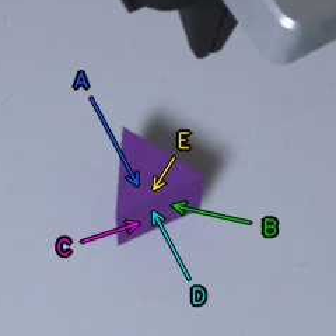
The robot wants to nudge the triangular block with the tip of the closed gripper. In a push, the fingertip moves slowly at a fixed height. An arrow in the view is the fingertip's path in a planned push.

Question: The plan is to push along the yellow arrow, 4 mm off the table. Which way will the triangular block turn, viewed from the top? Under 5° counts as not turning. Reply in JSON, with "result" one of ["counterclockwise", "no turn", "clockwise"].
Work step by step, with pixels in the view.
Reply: The push goes from (174, 157) to (153, 189).
In the view, it goes mostly down.
The center of mass is at (147, 188). Projected to the push's height, it's at (147, 201).
The push's line passes through the center of mass.
Pushing down, through the center of mass, slides it with almost no turn.
Answer: {"result": "no turn"}
